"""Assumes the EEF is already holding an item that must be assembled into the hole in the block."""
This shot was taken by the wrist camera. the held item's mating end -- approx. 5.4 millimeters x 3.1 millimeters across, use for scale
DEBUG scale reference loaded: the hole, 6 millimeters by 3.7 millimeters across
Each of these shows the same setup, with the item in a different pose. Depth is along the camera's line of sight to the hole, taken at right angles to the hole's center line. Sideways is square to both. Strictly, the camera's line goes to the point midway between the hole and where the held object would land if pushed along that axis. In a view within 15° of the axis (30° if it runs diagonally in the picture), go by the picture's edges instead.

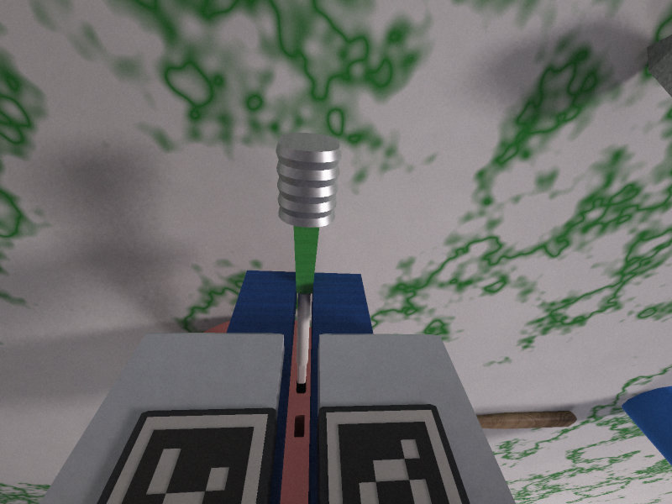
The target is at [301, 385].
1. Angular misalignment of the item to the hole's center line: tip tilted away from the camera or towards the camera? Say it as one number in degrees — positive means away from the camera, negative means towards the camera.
-0.2
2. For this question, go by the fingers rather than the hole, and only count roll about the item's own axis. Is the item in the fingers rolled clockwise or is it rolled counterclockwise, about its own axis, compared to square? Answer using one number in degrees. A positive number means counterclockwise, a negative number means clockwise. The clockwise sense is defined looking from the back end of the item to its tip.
0.0
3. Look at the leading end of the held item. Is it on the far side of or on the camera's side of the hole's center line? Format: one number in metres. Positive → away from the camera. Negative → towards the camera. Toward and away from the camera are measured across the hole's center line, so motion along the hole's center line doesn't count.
0.0000
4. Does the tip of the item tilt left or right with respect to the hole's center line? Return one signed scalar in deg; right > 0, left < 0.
0.0
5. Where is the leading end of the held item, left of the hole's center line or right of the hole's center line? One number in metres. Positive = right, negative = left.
0.0000
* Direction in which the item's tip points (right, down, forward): [-0.10, 0.81, 0.59]
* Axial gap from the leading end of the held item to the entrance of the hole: 0.0067 m

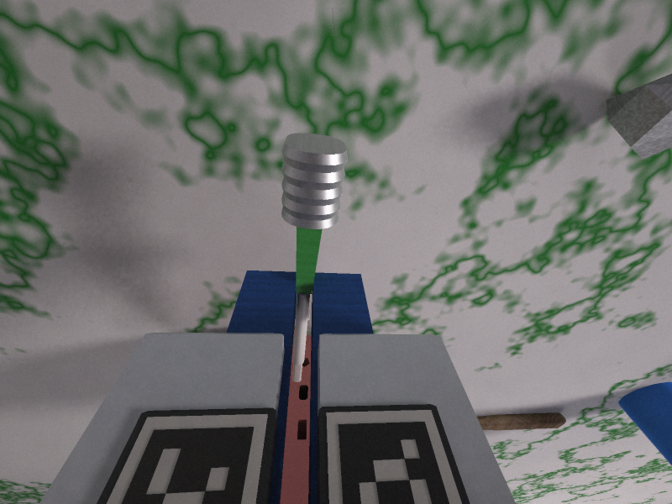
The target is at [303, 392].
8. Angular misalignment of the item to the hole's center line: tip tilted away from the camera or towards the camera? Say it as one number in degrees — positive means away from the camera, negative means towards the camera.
0.5
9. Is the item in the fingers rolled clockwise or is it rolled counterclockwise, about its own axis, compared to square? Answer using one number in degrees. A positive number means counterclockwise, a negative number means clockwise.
0.0
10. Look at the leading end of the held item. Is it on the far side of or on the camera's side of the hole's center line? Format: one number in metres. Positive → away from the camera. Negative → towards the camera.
-0.0025
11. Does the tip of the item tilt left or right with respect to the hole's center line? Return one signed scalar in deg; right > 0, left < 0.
-2.0
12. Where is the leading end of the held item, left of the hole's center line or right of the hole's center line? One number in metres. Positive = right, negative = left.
-0.0028
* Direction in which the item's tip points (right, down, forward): [-0.13, 0.80, 0.59]
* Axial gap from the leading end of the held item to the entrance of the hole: 0.0187 m

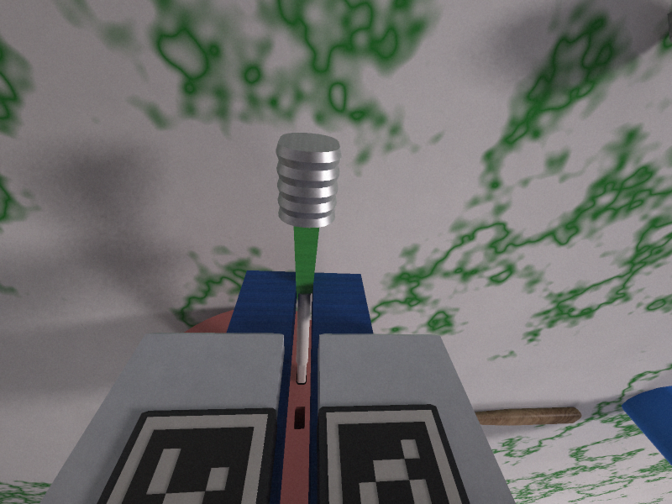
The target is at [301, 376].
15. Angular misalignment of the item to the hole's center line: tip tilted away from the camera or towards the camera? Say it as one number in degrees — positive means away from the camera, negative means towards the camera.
0.0
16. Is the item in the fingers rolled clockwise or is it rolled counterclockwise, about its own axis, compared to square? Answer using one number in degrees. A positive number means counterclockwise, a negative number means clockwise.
0.0
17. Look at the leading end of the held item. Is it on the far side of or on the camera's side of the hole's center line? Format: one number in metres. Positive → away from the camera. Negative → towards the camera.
0.0000
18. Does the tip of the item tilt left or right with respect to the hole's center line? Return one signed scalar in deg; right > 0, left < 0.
0.0
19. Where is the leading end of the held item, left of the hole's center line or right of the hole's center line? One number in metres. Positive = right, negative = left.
0.0000
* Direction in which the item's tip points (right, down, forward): [-0.10, 0.80, 0.59]
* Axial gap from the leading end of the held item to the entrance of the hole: 0.0003 m

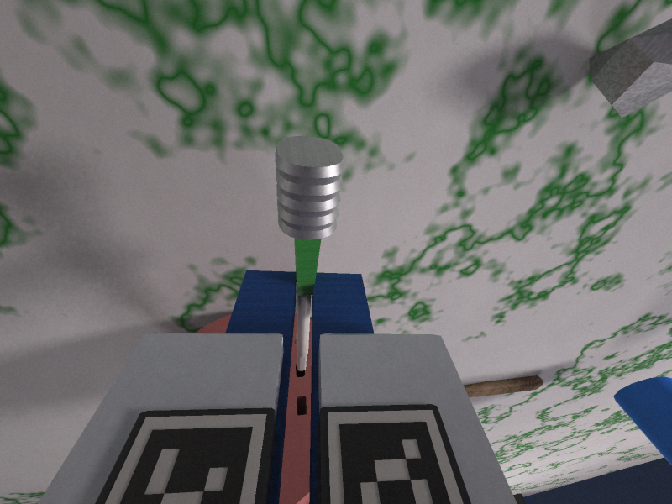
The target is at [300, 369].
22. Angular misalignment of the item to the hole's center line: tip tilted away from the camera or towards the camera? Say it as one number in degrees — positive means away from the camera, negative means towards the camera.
4.2
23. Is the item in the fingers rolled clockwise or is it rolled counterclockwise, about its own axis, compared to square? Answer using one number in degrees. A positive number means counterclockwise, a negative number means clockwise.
7.3
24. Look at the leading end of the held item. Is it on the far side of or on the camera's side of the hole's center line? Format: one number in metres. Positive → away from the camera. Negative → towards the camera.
-0.0031
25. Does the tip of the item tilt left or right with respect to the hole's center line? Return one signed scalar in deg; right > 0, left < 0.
-0.1
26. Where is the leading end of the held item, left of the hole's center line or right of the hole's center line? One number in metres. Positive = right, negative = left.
0.0003
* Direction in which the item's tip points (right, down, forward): [-0.11, 0.74, 0.67]
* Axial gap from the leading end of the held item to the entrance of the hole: 0.0104 m

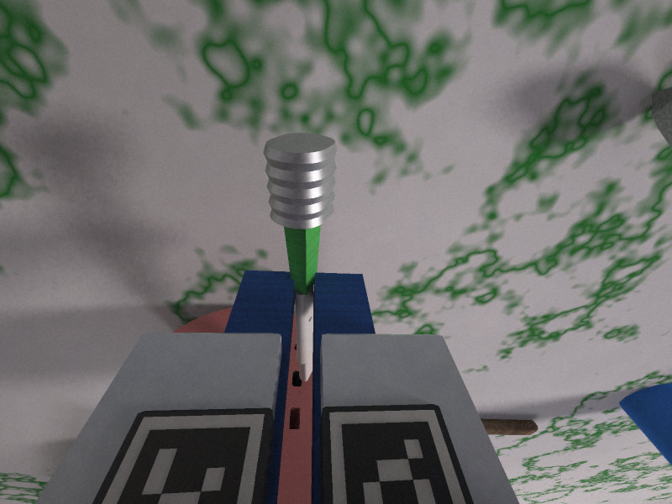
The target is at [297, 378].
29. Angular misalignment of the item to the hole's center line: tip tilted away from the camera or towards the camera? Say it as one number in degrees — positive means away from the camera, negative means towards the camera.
2.5
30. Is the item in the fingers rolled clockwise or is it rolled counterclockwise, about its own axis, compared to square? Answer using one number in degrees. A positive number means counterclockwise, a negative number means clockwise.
-26.6
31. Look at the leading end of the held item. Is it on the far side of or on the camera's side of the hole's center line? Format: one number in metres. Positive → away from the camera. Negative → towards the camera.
-0.0003
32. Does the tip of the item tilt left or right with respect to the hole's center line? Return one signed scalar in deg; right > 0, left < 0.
8.9
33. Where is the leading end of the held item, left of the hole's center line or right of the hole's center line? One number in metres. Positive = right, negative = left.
0.0028
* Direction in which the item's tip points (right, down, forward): [-0.06, 0.80, 0.60]
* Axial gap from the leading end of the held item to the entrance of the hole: 0.0052 m

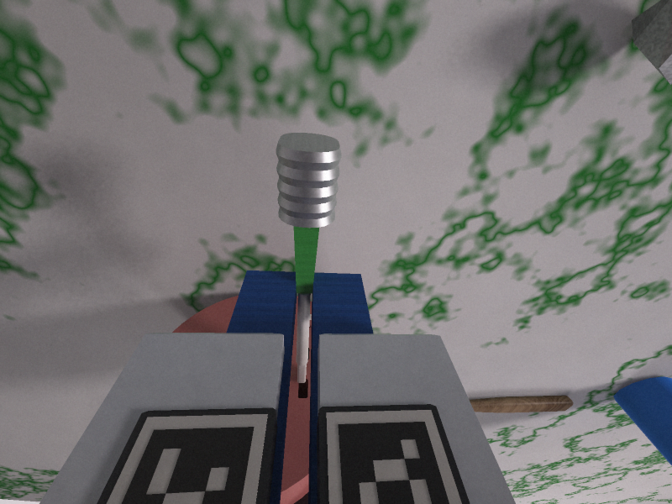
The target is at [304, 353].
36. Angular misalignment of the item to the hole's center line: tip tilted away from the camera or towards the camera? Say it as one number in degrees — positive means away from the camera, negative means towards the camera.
0.0
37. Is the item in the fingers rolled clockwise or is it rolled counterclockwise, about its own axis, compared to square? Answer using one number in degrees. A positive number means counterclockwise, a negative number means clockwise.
0.0
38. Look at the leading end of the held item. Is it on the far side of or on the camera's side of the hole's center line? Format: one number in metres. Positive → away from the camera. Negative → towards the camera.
-0.0095
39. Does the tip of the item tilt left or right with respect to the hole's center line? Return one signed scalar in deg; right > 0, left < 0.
0.0
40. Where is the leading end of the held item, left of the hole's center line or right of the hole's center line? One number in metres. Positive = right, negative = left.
-0.0008
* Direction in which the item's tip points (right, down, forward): [-0.10, 0.80, 0.59]
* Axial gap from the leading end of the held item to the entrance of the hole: 0.0005 m

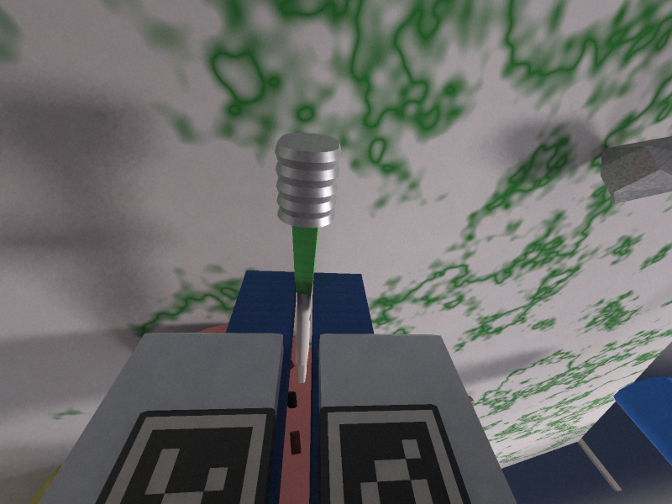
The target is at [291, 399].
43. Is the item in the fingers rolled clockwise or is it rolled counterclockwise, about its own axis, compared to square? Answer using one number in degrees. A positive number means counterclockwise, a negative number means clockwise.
-5.5
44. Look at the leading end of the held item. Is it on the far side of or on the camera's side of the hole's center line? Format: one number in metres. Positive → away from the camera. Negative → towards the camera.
0.0038
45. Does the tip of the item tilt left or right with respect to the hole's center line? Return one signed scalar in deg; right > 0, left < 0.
13.5
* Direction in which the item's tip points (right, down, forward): [-0.10, 0.80, 0.59]
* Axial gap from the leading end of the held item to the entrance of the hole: 0.0106 m

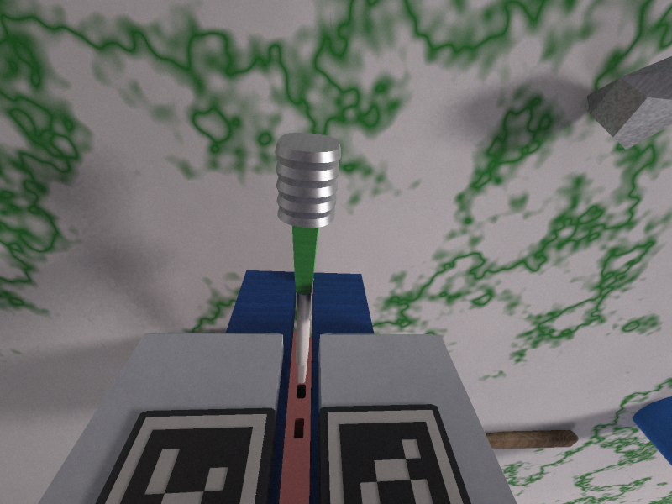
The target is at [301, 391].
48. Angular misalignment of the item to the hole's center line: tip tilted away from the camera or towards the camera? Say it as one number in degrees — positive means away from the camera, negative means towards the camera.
4.6
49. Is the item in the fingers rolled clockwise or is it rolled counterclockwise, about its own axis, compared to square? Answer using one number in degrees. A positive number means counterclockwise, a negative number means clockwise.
-5.2
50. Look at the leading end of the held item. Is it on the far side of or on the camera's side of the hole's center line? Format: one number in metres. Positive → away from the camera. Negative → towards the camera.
-0.0031
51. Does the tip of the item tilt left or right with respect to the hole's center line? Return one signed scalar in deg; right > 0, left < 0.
0.2
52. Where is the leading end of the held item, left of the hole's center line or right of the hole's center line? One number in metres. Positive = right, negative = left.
-0.0001
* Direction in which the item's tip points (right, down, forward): [-0.10, 0.80, 0.59]
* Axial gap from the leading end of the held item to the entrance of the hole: 0.0152 m
